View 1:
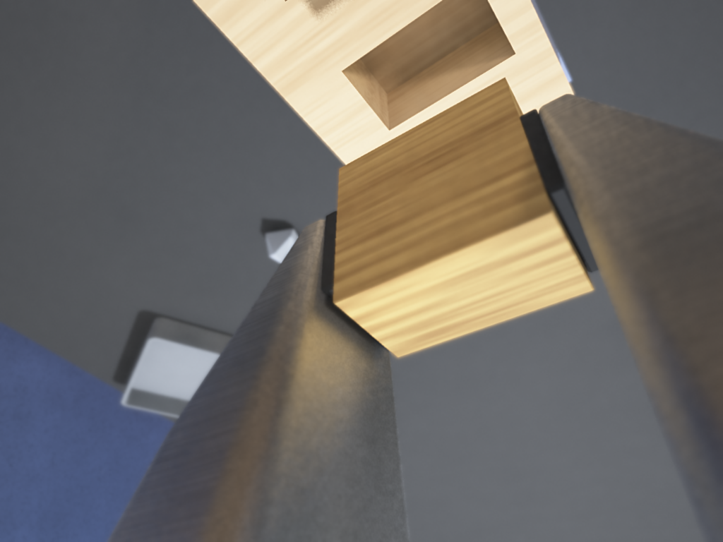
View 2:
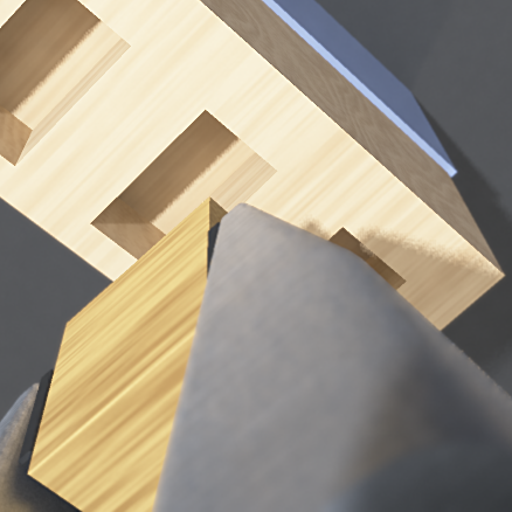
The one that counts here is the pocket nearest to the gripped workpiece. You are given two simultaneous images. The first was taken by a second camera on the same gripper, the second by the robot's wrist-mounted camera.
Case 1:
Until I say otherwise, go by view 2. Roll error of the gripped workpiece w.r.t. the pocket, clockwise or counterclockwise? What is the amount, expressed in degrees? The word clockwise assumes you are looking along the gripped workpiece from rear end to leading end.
Clockwise, 2 deg

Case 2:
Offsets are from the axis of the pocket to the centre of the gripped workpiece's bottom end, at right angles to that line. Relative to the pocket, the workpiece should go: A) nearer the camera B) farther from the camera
B

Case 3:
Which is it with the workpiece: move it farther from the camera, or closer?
Move it farther from the camera, 1 mm.
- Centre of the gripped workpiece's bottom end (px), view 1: (440, 161)
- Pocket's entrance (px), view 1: (427, 62)
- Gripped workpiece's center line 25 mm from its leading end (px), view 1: (459, 280)
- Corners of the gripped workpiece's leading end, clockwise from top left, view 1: (339, 167), (504, 76), (543, 154), (390, 226)
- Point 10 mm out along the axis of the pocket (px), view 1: (432, 89)
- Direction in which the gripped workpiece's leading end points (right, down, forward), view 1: [0.00, -0.75, 0.66]
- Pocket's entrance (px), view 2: (183, 197)
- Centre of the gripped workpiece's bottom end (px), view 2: (178, 294)
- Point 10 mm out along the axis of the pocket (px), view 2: (181, 226)
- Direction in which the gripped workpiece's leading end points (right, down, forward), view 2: [-0.08, -0.34, 0.94]
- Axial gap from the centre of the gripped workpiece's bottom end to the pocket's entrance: 31 mm
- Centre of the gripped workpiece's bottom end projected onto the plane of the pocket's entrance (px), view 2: (184, 192)
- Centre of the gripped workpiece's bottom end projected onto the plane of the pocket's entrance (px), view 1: (425, 66)
